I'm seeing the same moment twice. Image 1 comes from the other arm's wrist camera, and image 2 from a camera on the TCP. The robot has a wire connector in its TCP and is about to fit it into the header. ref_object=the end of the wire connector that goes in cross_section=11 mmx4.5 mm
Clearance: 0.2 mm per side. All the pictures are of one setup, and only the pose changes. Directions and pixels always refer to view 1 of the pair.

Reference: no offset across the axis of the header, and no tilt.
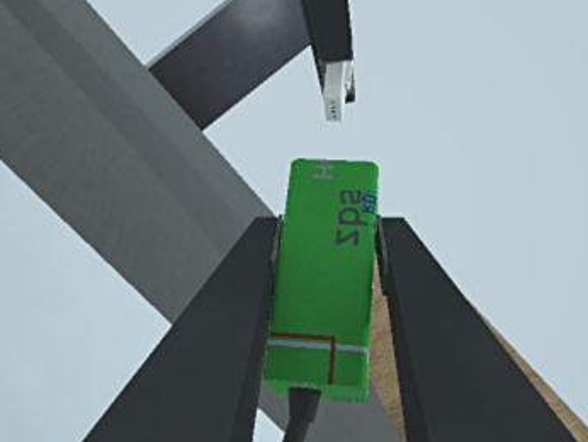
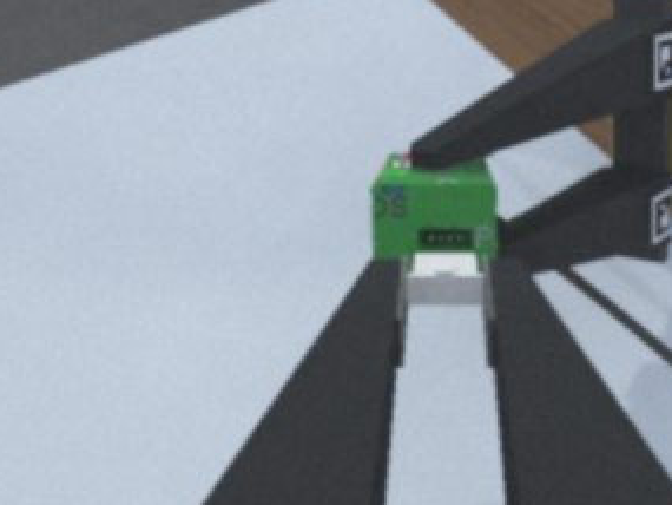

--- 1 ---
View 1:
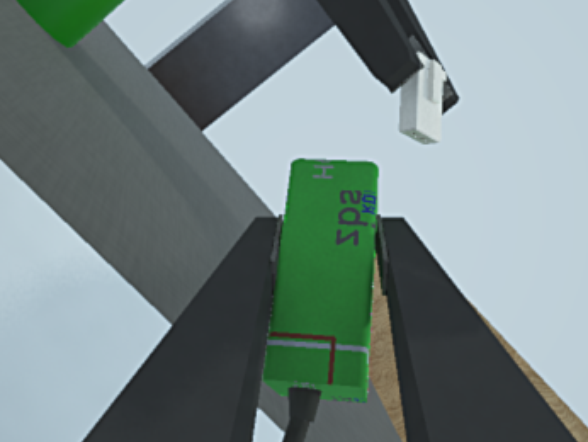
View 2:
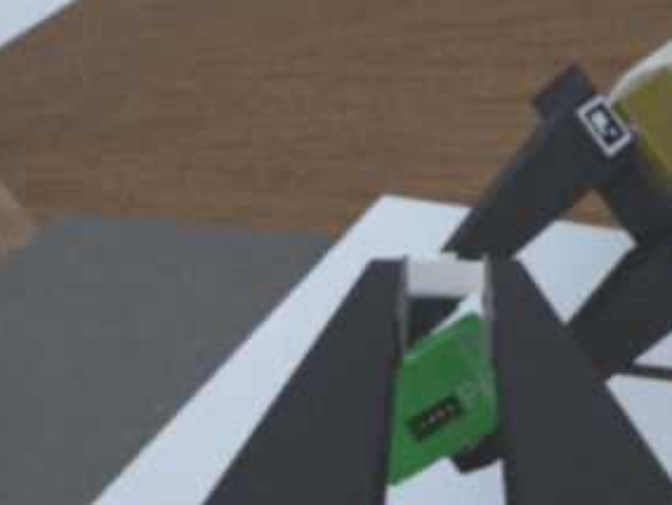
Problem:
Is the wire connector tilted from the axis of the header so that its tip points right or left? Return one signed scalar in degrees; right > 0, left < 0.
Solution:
0

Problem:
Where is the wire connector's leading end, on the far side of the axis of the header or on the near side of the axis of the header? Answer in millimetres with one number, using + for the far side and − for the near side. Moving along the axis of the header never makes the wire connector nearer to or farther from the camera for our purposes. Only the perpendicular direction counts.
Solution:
-15.4

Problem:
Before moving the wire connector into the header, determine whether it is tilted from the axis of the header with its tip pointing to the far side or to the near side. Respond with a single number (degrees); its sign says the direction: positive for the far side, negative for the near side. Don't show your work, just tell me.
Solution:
16

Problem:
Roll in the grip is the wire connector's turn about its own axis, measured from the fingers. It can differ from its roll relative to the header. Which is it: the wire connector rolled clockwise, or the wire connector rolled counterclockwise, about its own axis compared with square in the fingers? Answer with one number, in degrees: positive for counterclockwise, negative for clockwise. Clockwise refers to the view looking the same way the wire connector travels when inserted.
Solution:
-1
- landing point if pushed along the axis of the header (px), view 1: (419, 152)

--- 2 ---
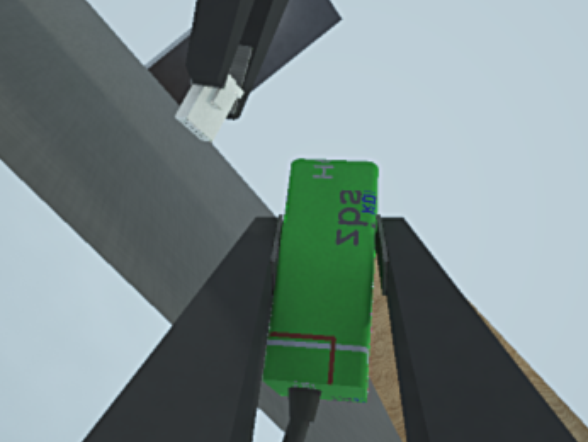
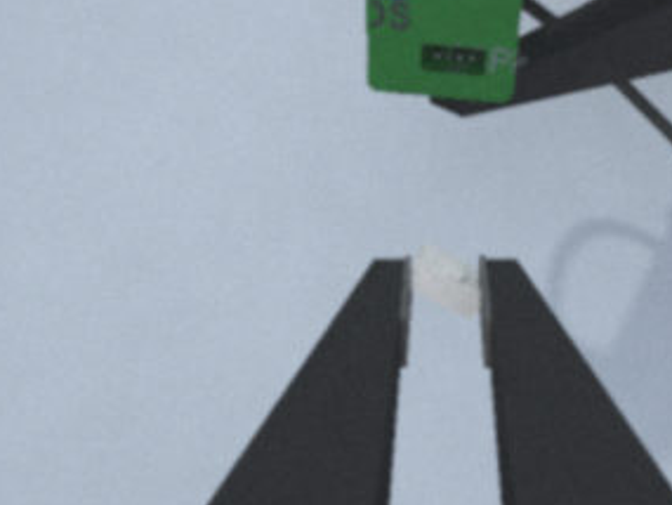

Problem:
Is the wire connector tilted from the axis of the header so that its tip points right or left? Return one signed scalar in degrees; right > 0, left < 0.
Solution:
-17

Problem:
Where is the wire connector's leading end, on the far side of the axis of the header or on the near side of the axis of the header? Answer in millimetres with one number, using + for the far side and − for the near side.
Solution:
7.6

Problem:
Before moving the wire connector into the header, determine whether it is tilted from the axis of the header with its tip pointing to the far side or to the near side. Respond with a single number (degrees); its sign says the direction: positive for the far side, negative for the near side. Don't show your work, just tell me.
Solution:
10

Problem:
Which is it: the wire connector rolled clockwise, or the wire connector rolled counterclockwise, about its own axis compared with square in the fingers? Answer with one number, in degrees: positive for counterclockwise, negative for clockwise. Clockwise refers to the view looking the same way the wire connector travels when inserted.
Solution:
-27
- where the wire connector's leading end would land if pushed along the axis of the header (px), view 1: (184, 170)

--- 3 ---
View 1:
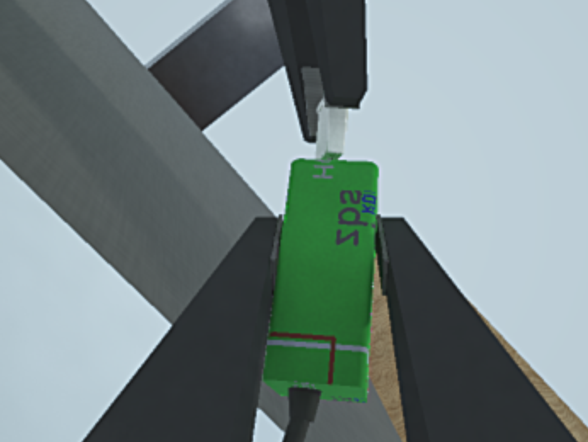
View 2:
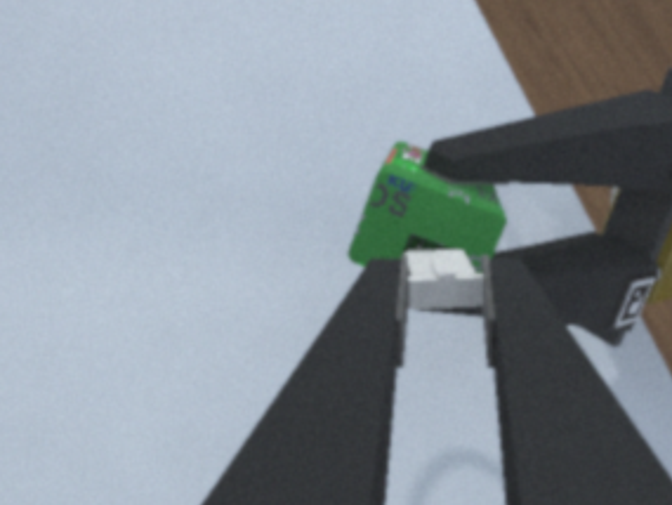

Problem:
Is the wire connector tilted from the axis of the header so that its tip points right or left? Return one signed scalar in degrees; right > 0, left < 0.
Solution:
1

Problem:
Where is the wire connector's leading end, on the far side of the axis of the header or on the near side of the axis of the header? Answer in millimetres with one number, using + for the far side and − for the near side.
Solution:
-0.1

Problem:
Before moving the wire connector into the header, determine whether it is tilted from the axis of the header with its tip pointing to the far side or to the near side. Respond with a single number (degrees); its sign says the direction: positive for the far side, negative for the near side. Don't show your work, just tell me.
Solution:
9

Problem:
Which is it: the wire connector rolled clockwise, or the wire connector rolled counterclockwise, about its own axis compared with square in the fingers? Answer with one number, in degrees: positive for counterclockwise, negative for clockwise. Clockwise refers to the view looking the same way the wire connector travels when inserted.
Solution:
0
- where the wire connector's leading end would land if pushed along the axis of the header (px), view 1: (326, 180)
